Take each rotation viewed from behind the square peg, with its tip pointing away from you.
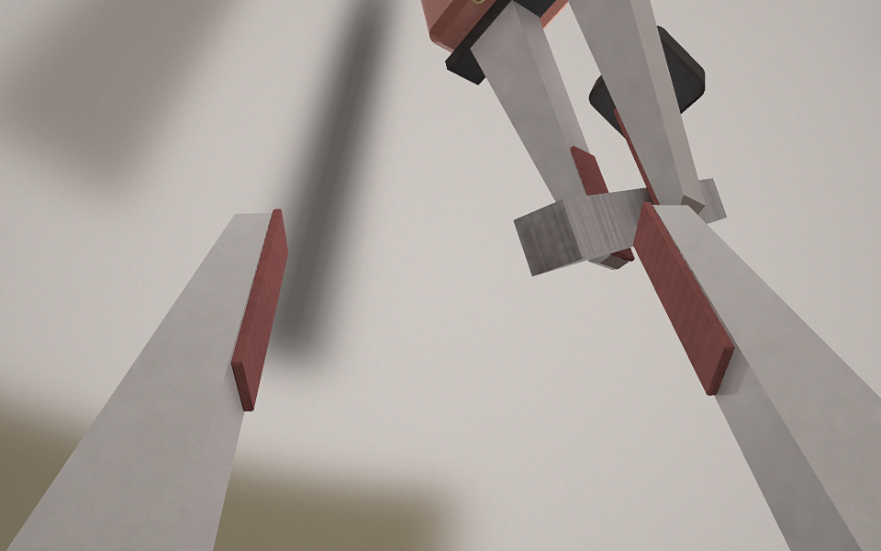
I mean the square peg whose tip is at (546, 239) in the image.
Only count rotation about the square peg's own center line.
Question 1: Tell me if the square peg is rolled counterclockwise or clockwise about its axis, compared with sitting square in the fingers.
counterclockwise
